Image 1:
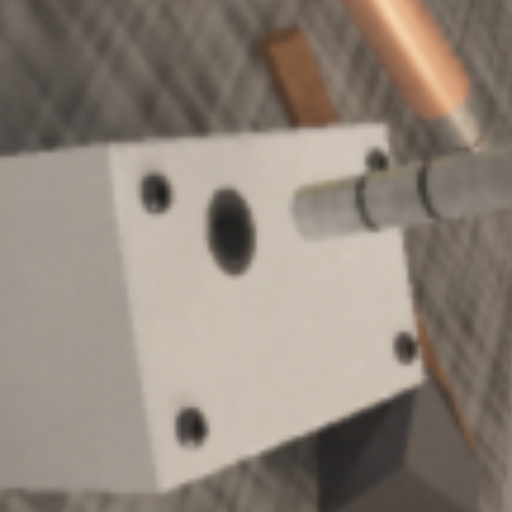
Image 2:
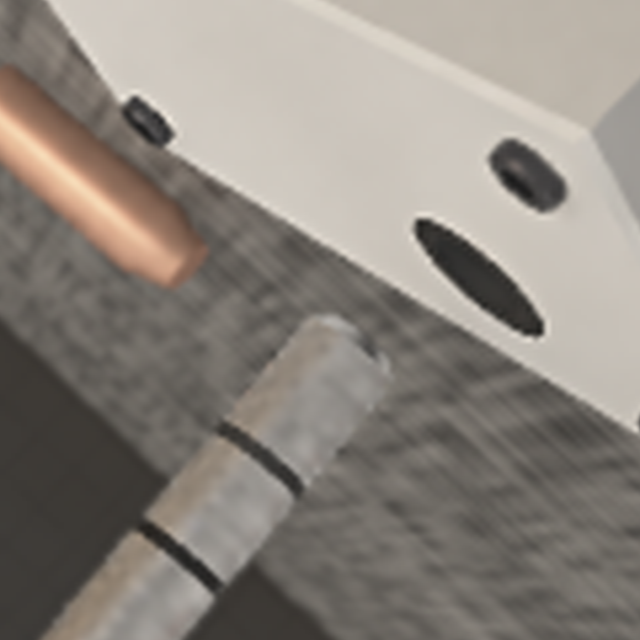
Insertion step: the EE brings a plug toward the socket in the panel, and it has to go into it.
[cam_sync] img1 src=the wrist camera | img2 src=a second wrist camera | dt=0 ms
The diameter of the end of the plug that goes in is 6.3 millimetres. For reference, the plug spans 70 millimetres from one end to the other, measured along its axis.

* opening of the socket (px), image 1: (231, 231)
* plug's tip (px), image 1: (301, 215)
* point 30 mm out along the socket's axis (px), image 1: (481, 202)
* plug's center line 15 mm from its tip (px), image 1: (420, 193)
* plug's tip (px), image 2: (359, 339)
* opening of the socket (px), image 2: (477, 277)
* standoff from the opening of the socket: 7 mm
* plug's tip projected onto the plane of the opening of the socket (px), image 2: (436, 258)
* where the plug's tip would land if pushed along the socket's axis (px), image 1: (249, 221)
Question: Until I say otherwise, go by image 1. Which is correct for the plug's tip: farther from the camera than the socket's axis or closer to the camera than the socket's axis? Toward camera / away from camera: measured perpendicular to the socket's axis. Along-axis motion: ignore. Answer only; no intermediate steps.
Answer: farther
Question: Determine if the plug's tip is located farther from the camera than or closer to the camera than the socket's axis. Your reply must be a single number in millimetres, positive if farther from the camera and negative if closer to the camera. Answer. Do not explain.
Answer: +4
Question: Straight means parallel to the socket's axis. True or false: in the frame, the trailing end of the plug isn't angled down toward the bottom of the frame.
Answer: True
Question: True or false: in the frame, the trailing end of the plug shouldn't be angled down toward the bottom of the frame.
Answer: False
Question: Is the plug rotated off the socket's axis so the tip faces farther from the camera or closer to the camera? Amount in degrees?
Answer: 2 deg farther
